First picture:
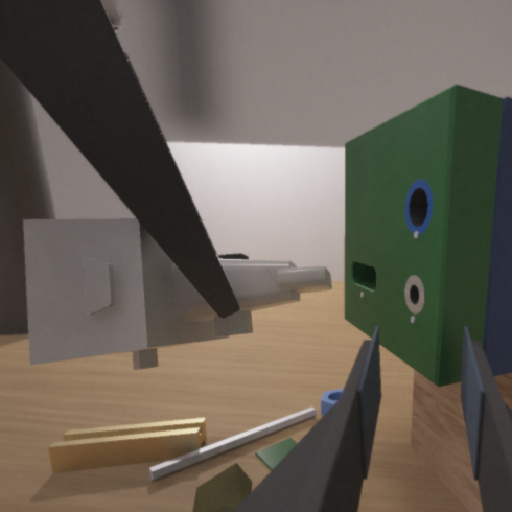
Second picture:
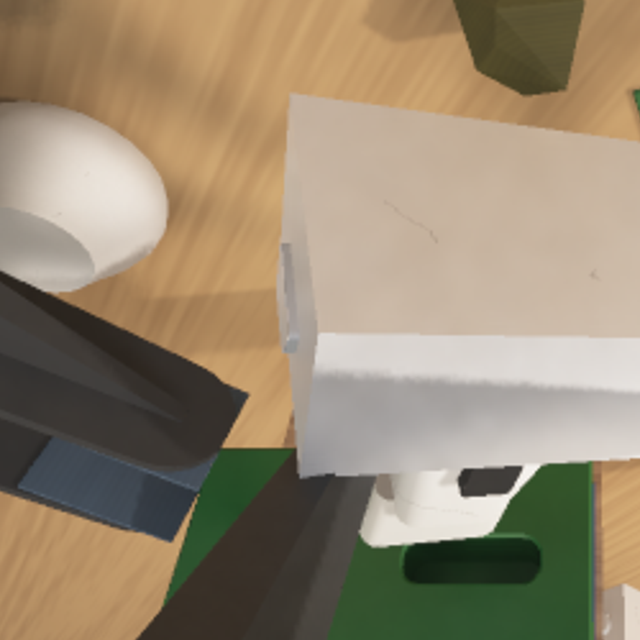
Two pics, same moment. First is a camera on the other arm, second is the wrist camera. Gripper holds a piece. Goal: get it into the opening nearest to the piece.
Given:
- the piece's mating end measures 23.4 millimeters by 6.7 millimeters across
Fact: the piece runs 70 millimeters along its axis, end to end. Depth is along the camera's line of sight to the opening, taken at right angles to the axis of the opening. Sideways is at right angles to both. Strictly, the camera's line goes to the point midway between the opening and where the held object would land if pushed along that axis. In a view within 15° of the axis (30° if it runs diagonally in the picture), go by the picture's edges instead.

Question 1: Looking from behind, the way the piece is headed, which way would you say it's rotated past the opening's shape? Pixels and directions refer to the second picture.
Counterclockwise.

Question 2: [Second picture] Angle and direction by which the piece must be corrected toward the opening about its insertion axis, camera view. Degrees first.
17° clockwise

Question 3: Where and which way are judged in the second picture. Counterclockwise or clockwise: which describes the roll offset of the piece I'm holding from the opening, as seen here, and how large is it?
Counterclockwise, 17°.

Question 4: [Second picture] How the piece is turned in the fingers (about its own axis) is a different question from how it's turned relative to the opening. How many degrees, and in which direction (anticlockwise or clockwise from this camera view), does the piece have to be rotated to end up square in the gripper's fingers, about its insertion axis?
18°, clockwise

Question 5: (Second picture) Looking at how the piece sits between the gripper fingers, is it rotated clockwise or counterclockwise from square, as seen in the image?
Counterclockwise

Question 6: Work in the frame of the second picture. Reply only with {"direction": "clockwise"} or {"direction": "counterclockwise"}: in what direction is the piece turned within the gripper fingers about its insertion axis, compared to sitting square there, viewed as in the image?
{"direction": "counterclockwise"}

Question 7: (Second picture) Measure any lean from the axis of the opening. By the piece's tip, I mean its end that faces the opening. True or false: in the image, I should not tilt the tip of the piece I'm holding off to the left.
True

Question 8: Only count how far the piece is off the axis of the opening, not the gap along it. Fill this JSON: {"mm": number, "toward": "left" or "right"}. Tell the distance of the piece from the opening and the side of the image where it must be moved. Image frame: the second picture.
{"mm": 5, "toward": "right"}

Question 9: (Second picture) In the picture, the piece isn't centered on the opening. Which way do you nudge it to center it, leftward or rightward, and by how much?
Rightward, 5 mm
